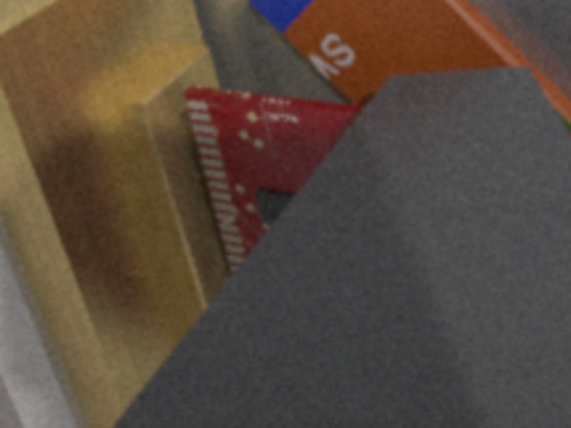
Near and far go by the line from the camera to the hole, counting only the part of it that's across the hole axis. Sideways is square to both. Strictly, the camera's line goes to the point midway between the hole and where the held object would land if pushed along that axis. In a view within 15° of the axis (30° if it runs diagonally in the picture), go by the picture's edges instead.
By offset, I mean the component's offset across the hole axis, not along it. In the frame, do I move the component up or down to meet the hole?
down
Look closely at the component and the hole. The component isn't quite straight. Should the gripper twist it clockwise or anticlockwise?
anticlockwise
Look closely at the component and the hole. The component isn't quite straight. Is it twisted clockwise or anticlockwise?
clockwise
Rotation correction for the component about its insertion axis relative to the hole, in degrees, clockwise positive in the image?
-3
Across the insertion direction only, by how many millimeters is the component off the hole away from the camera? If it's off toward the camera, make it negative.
-5.0 mm
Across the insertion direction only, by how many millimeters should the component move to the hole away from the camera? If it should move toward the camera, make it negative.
+5.0 mm
